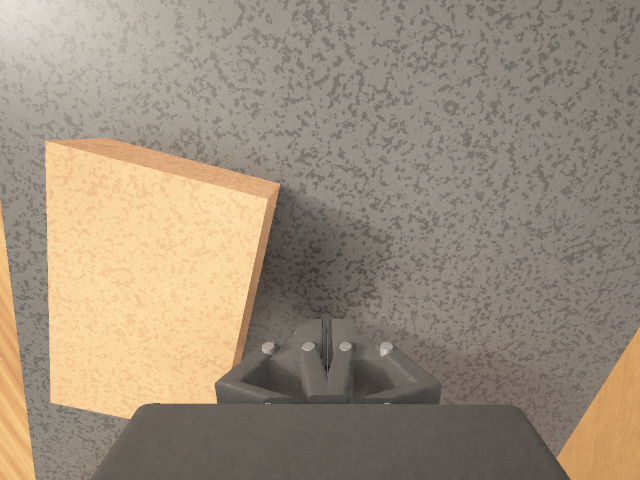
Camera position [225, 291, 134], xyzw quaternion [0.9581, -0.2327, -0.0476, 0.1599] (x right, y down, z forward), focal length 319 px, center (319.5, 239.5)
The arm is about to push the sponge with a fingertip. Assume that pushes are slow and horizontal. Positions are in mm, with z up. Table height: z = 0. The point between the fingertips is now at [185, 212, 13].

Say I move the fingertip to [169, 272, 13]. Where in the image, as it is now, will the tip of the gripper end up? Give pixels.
[223, 241]

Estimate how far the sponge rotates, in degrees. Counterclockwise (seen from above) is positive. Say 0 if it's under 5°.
28

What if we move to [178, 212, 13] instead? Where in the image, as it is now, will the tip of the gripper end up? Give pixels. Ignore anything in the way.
[314, 343]
